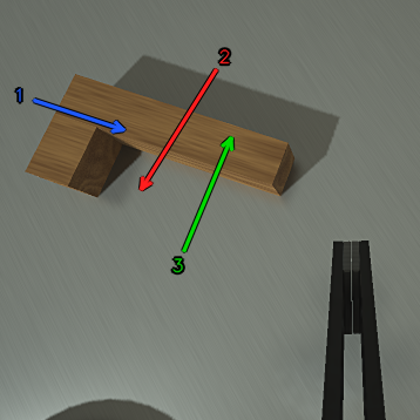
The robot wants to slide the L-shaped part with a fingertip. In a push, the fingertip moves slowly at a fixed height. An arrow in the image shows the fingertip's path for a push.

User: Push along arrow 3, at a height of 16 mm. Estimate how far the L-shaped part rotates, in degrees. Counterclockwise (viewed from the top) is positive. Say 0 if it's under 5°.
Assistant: 23
